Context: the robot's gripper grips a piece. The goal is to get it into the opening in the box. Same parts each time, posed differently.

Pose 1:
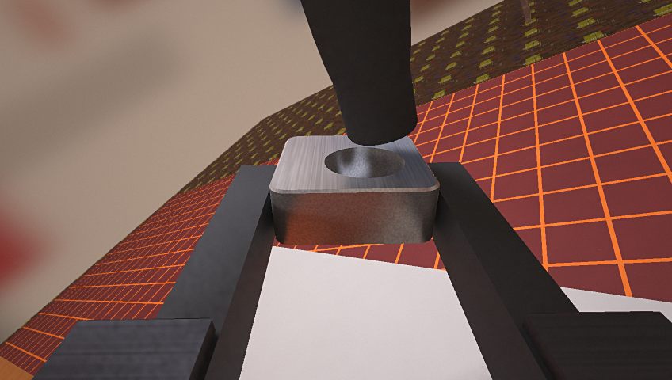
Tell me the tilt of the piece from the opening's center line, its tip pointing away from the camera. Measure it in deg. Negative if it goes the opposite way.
+6
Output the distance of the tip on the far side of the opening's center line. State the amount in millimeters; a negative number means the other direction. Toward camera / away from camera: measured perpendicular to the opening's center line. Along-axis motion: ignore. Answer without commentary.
+4.9
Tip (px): (382, 129)
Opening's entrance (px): (364, 160)
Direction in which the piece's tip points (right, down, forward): [0.26, 0.82, 0.52]
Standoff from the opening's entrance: 9.3 mm

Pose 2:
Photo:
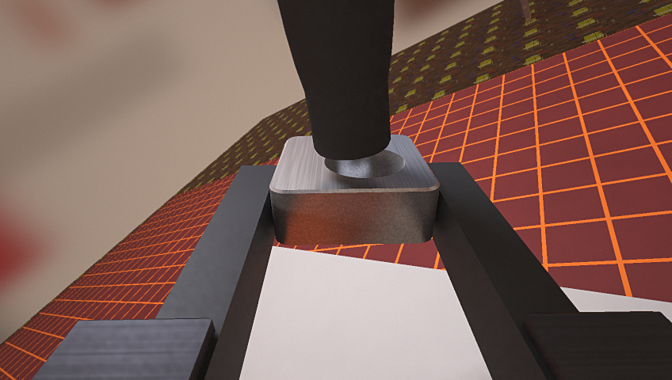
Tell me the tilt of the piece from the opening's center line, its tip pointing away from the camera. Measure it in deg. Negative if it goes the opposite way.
+3
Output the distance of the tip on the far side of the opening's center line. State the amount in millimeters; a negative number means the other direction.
-6.3
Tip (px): (352, 144)
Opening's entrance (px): (364, 160)
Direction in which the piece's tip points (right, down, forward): [0.13, 0.86, 0.50]
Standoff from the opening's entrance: 8.0 mm

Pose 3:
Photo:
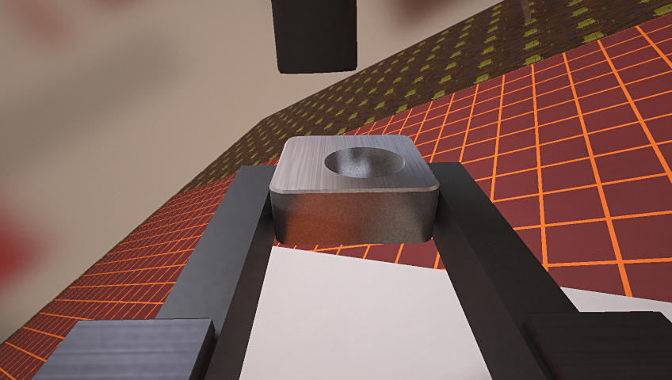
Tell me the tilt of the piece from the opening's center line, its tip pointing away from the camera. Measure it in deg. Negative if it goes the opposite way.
-5
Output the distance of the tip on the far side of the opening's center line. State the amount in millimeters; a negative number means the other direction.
+0.7
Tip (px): (318, 71)
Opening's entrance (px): (364, 160)
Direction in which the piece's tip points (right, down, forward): [0.04, 0.93, 0.37]
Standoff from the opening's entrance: 28.4 mm

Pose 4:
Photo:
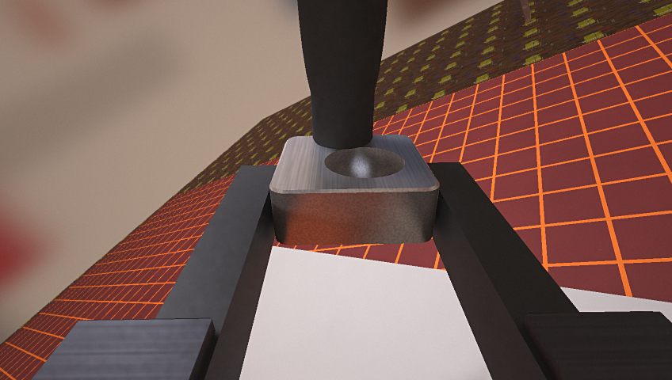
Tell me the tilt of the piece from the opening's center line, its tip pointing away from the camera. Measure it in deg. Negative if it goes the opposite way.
+1
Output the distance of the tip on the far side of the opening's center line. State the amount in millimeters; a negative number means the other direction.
+21.8
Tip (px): (342, 139)
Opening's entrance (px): (364, 160)
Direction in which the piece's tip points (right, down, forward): [0.01, 0.88, 0.47]
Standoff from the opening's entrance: 0.3 mm

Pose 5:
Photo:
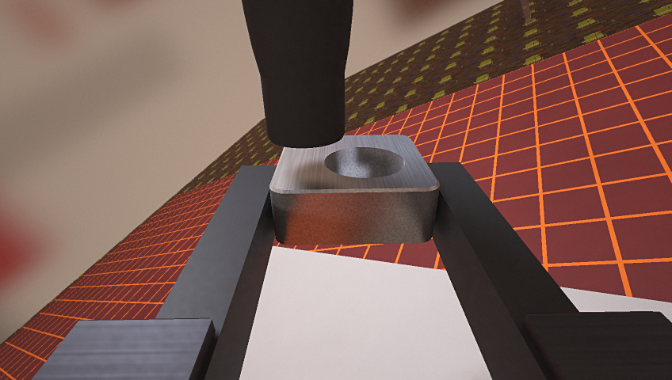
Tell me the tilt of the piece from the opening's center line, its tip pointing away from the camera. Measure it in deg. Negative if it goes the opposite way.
0
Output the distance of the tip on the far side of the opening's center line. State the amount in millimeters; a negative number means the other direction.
-5.4
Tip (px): (306, 135)
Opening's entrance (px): (364, 160)
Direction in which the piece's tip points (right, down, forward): [0.02, 0.89, 0.45]
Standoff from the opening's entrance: 10.7 mm

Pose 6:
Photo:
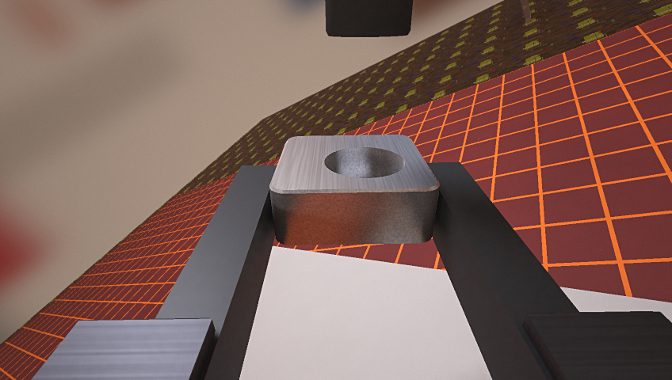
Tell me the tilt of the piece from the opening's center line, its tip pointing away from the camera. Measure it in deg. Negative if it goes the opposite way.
0
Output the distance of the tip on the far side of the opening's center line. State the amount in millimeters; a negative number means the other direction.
0.0
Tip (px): (367, 35)
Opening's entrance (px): (364, 160)
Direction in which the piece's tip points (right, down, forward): [0.01, 0.89, 0.46]
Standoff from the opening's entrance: 38.0 mm

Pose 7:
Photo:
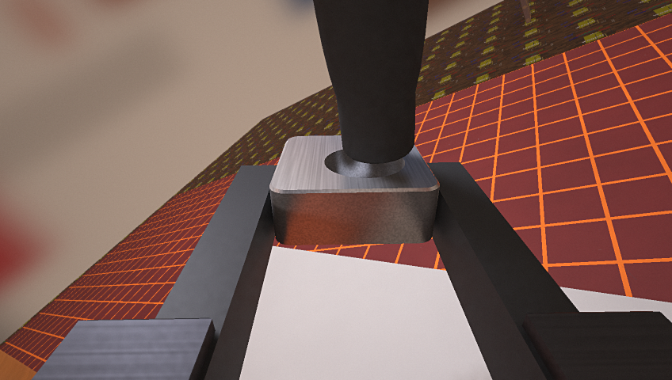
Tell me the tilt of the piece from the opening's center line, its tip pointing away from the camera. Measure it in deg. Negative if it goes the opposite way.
+9
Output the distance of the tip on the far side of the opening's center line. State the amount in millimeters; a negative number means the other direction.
+1.5
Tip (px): (378, 145)
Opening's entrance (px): (364, 160)
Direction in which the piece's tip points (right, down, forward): [0.12, 0.80, 0.58]
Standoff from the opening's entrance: 4.9 mm

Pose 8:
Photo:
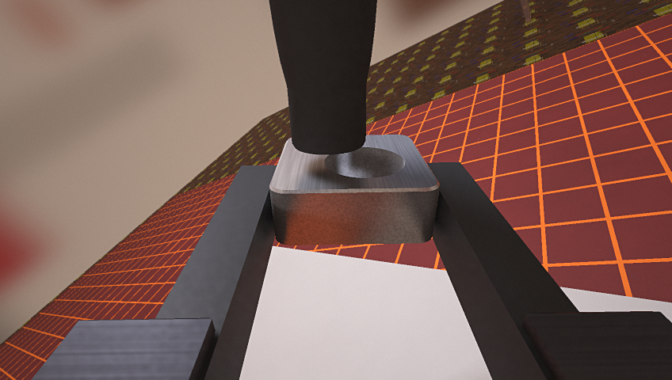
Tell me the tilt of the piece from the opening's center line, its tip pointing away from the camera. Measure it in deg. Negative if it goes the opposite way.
-2
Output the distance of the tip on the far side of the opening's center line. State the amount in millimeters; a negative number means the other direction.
-2.1
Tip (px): (329, 143)
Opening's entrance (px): (364, 160)
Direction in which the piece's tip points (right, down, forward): [0.03, 0.90, 0.43]
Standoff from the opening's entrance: 6.9 mm
